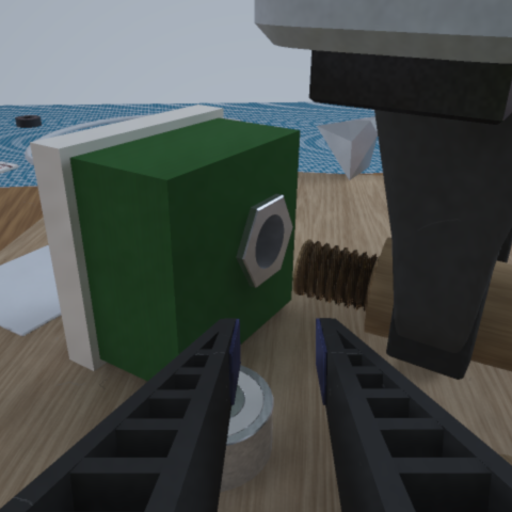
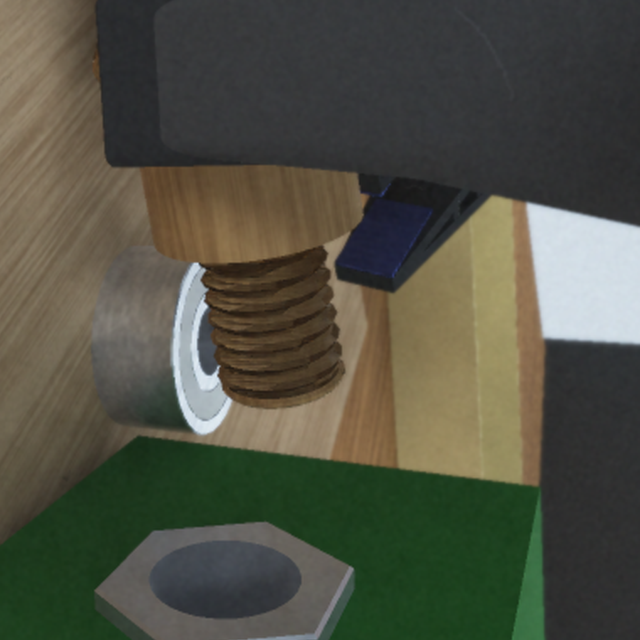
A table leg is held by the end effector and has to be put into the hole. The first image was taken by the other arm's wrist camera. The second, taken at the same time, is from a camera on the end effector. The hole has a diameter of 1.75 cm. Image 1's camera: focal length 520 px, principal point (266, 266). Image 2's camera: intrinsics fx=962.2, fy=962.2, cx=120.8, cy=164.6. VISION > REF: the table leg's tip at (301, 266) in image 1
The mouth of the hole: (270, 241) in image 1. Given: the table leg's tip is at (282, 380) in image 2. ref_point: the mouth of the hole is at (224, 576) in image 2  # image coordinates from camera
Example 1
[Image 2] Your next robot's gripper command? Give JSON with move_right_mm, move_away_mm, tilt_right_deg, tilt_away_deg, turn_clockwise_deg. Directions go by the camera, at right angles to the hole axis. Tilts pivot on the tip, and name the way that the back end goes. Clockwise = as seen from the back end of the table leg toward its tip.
{"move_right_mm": -8.2, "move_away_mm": -12.9, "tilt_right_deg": 6, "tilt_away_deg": 8, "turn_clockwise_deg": 0}
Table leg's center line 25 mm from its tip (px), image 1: (393, 288)
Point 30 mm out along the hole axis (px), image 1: (360, 266)
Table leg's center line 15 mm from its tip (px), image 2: (263, 269)
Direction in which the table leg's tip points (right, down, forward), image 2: [0.19, 0.96, 0.21]
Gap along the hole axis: 18.8 mm
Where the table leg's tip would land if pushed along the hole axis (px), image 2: (289, 524)
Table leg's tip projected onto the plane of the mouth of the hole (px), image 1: (243, 249)

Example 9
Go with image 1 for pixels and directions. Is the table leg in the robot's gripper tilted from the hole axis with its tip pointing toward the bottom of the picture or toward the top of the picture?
Down
